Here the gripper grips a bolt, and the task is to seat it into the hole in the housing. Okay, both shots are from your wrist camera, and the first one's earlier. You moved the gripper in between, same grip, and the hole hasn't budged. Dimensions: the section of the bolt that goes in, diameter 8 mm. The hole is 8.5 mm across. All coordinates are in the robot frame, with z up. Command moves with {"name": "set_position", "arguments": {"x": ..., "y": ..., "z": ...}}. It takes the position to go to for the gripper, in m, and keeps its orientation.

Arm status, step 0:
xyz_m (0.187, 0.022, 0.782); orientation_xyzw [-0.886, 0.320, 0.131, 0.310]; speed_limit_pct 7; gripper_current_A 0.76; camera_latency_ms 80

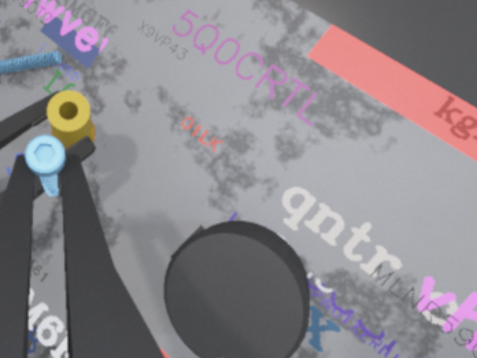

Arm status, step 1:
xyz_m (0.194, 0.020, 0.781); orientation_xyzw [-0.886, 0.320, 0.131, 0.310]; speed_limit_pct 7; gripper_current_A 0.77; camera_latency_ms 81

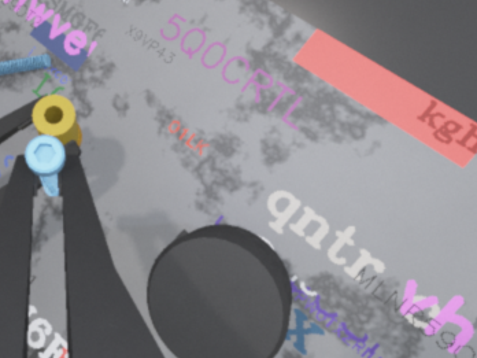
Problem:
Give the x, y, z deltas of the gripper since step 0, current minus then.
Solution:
(0.007, -0.002, -0.001)

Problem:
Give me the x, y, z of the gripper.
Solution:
(0.194, 0.020, 0.781)

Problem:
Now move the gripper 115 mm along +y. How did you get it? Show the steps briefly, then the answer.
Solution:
Now at (0.194, 0.020, 0.781)
Move by (0.000, 0.115, 0.000)
x: 0.194 + 0.000 = 0.194
y: 0.020 + 0.115 = 0.135
z: 0.781 + 0.000 = 0.781
So: {"name": "set_position", "arguments": {"x": 0.194, "y": 0.135, "z": 0.781}}
